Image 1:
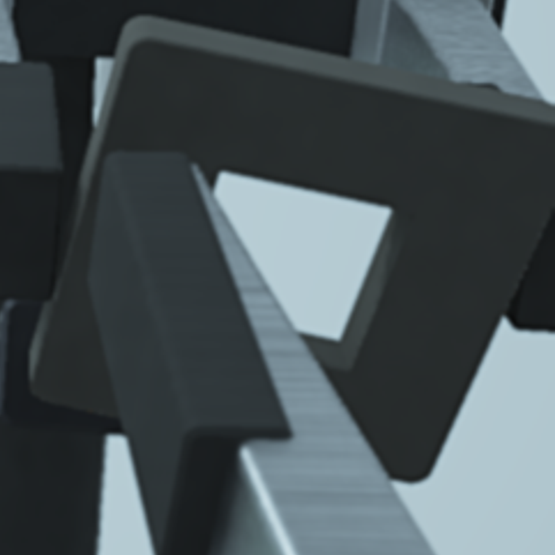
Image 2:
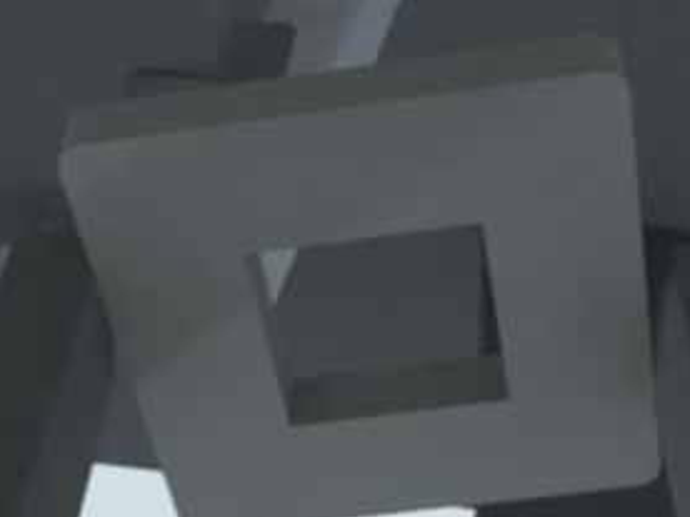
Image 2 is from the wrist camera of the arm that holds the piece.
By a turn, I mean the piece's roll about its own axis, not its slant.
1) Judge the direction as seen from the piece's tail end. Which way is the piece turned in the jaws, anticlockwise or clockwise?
Anticlockwise
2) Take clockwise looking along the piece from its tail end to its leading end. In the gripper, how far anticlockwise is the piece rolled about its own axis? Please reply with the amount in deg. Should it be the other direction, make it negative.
10.0
